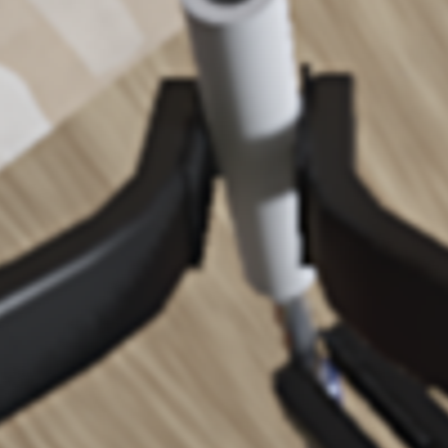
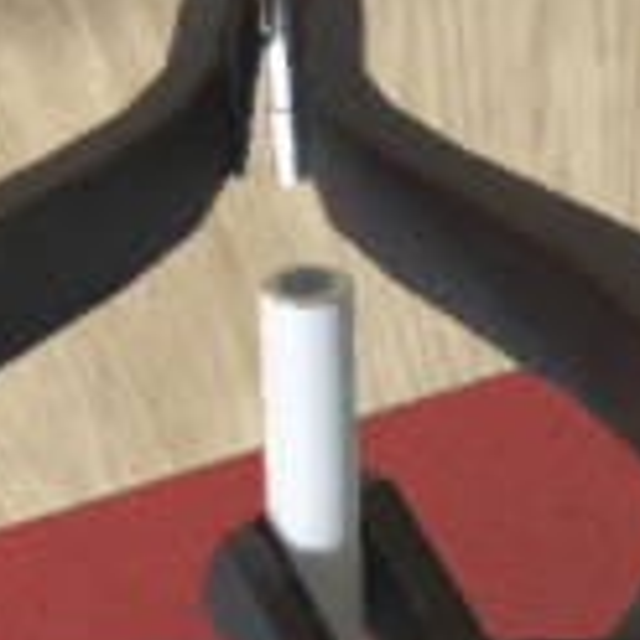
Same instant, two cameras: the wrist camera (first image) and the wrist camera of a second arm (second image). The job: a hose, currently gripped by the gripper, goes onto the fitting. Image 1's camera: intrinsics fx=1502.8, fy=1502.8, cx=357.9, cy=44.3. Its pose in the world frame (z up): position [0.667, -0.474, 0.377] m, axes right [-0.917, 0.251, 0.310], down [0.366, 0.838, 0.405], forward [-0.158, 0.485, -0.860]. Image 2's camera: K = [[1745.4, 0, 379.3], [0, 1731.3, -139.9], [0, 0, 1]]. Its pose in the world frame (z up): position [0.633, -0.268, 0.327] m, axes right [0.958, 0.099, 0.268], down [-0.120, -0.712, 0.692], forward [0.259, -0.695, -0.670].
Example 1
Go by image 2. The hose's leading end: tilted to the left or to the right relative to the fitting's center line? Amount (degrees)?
1 degree right

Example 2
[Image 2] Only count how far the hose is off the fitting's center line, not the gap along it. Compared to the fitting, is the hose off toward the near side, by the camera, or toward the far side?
Toward the near side, 1.2 mm.

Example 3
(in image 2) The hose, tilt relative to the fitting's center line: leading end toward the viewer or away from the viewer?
Away
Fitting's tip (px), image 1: (285, 289)
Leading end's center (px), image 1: (279, 265)
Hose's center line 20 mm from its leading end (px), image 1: (263, 173)
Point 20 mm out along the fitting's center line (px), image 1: (261, 201)
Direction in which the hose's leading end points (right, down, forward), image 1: [0.02, 0.52, 0.85]
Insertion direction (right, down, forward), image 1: [0.07, 0.54, 0.84]
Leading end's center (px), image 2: (306, 282)
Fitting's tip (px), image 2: (293, 174)
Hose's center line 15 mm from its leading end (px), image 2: (311, 451)
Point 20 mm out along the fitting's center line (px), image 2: (307, 397)
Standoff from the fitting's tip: 8.8 mm
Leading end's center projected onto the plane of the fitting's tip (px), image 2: (300, 181)
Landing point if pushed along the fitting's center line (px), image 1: (289, 300)

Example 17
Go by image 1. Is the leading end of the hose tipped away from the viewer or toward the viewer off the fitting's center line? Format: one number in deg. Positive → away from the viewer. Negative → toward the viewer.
2

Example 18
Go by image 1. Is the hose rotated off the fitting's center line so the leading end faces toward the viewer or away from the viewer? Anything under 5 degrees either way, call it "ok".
ok
